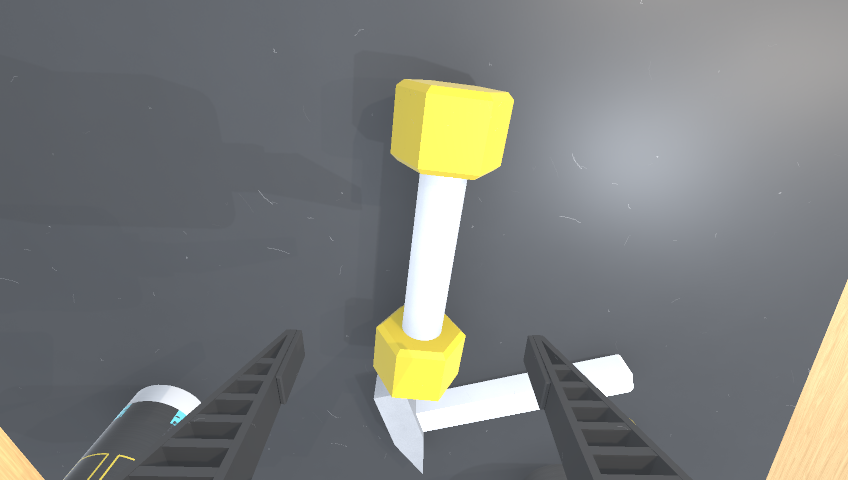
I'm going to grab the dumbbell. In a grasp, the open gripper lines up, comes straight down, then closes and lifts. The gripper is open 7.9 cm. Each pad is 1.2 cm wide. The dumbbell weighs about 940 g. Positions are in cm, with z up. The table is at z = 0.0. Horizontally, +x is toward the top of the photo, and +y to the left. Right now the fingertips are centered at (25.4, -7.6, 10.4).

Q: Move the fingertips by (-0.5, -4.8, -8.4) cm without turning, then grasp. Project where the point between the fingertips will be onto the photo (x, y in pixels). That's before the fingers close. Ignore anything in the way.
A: (503, 251)

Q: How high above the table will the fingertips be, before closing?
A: 2.0 cm

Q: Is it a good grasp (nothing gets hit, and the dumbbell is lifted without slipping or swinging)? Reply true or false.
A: false

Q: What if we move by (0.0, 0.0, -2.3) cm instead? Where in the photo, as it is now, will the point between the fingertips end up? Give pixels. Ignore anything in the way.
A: (416, 307)

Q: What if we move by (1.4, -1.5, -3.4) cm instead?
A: (451, 263)
